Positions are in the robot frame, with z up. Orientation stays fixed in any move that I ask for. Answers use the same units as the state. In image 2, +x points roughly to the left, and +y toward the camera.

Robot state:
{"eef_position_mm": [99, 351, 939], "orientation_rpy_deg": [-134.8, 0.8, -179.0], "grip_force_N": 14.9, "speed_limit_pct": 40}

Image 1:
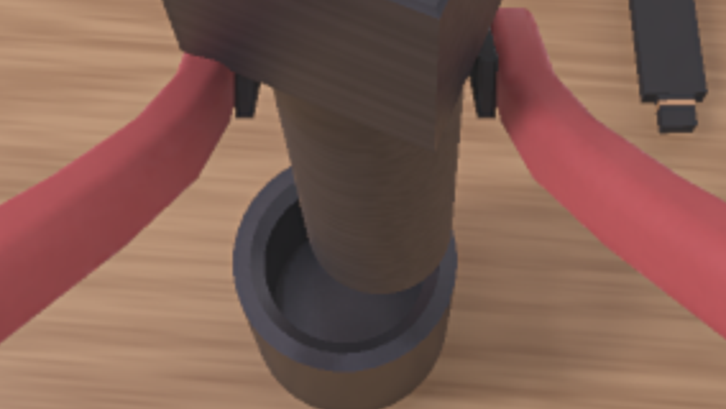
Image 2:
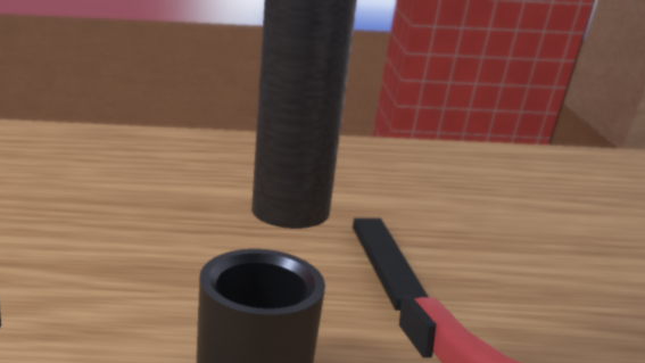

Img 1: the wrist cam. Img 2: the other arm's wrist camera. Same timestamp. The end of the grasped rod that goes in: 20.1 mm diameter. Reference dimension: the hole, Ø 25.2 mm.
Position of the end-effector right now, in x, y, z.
[99, 351, 939]
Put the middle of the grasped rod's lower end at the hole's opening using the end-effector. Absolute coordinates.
[104, 350, 918]
